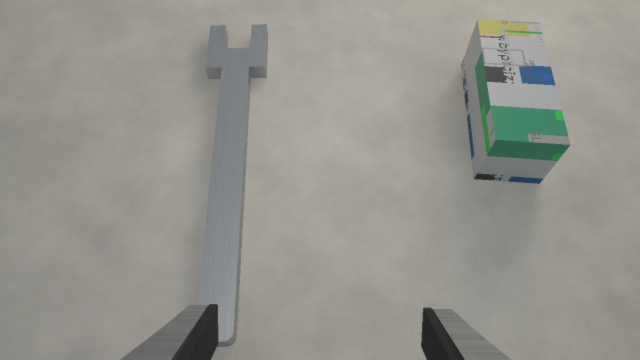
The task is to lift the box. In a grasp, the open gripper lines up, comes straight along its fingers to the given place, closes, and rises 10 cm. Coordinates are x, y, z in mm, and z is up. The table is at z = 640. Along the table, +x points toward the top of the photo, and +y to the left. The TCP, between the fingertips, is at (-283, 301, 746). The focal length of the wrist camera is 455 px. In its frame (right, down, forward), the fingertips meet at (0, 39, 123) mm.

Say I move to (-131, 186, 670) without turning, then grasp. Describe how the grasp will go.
It's held firmly, and lifts cleanly.

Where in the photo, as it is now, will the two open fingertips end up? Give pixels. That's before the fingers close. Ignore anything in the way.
(466, 93) and (560, 95)

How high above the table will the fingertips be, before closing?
30 mm
